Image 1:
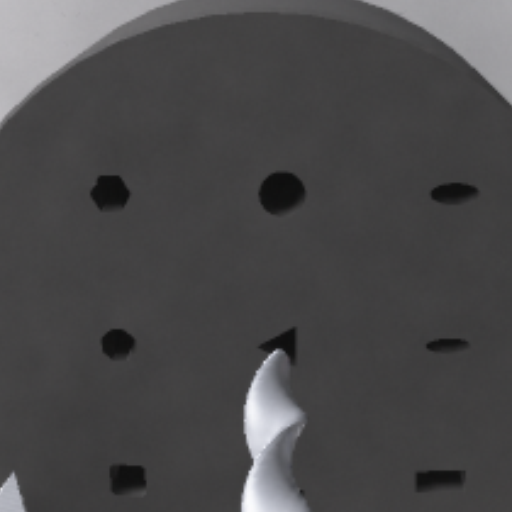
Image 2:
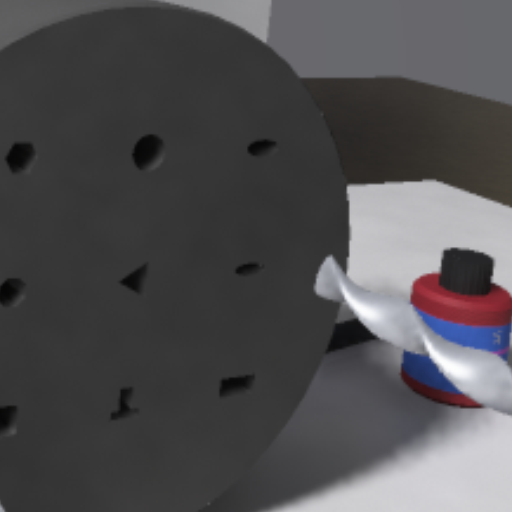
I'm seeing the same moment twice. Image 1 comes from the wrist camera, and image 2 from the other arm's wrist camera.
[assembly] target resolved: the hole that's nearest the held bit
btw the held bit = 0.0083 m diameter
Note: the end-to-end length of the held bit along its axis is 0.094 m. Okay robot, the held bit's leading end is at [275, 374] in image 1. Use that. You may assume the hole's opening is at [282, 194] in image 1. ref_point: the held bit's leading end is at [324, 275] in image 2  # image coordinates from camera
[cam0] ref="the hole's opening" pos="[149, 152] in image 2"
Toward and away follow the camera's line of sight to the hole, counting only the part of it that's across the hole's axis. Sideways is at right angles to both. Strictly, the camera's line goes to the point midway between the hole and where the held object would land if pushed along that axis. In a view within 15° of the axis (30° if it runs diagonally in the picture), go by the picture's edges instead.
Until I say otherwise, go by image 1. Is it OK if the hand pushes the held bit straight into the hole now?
Not yet. Swing the held bit's tail end 5° toward the viewer, pivoting on its leading end. Shift the held bit 0.5 mm to the left and 7.4 mm toward the viewer. Then guide it straight in.
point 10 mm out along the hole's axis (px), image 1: [281, 208]
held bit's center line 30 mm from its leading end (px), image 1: [277, 503]
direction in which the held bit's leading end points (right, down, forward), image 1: [-0.03, -0.32, 0.95]
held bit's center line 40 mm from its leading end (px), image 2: [488, 379]
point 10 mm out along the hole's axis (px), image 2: [170, 163]
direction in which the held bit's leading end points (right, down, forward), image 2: [-0.45, -0.26, 0.86]
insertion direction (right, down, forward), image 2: [-0.43, -0.18, 0.88]
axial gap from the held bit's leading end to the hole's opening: 67.1 mm
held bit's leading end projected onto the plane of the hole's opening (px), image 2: [146, 182]
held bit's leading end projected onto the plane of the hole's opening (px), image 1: [282, 230]
